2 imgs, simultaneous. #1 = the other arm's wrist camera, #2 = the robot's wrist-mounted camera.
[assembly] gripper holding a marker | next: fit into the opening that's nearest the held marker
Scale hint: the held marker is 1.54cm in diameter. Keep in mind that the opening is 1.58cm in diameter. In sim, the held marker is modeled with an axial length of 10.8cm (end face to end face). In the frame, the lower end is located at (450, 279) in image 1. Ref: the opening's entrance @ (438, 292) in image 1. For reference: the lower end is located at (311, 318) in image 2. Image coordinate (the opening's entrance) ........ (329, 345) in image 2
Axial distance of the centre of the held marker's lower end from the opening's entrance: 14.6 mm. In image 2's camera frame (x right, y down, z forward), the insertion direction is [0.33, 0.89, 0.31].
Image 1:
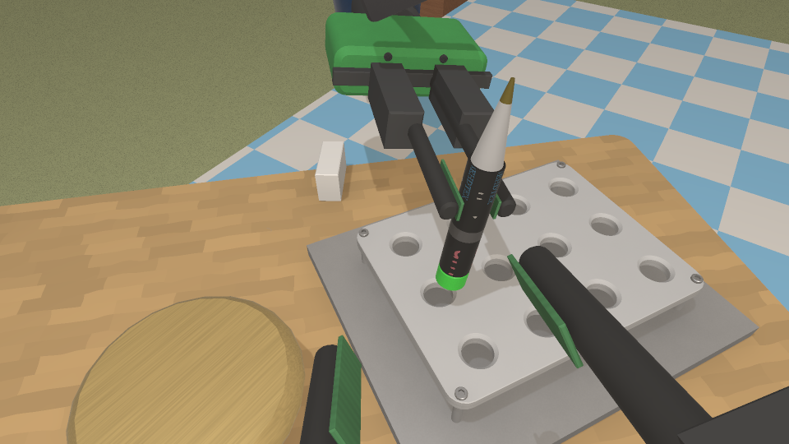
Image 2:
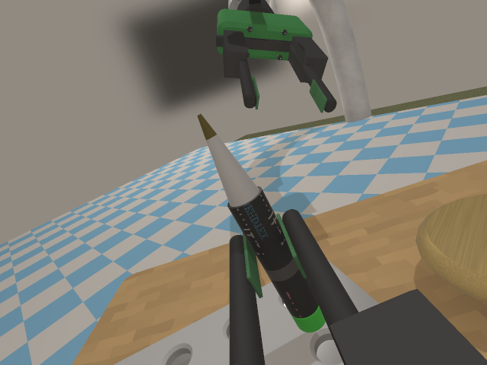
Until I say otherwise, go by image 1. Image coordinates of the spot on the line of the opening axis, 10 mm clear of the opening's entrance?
(439, 280)

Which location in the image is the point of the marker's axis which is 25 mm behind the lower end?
(461, 245)

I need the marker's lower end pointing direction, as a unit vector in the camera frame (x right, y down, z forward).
[-0.12, 0.73, 0.67]

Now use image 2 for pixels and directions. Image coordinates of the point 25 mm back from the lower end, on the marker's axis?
(291, 282)

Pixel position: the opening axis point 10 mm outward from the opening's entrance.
(325, 330)

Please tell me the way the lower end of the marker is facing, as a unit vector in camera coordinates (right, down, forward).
[0.45, 0.84, 0.31]

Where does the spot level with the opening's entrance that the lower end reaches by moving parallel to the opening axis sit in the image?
(318, 340)

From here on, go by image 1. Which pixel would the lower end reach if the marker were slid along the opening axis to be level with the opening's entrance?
(448, 297)

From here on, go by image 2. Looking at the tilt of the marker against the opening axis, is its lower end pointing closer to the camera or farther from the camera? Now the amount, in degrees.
1 deg farther

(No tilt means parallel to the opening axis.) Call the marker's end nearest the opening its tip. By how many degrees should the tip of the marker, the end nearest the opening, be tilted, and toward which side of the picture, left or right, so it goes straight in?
8° to the left

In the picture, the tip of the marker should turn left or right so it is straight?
left

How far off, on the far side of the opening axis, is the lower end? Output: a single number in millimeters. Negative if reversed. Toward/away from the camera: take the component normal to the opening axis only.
+4

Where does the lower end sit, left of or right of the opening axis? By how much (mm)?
4 mm left

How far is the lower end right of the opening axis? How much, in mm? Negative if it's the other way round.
-4
